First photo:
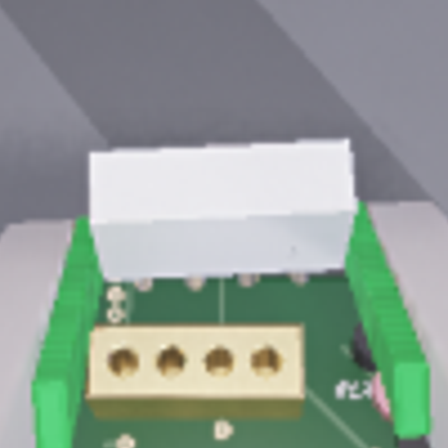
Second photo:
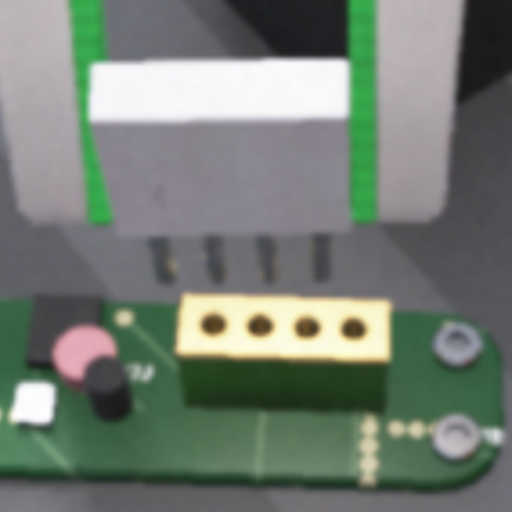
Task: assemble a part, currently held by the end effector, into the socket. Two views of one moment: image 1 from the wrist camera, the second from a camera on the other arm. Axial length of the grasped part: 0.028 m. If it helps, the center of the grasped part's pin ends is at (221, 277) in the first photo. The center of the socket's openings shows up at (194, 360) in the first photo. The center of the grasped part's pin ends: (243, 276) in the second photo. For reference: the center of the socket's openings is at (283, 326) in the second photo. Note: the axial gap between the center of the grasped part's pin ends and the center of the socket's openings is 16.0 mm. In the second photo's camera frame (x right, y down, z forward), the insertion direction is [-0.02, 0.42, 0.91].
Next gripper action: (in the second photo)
Roll the part 3° clockwise, as seen from its top. Shift the part 0.37 cm right and 0.41 cm away from the camera. Then push it straight in.

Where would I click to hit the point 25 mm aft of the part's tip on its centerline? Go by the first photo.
(221, 191)

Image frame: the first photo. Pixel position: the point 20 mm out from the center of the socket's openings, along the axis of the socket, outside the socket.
(187, 313)

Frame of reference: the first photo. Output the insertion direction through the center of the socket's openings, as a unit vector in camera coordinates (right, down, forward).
[0.04, 0.44, 0.90]

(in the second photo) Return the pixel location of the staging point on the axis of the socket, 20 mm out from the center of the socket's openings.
(276, 215)

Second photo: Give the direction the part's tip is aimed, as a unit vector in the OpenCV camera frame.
[0.00, 0.41, 0.91]

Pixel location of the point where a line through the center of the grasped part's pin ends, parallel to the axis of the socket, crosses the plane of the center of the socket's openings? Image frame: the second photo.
(252, 361)

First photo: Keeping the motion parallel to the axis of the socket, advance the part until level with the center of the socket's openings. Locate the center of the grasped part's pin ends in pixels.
(223, 317)
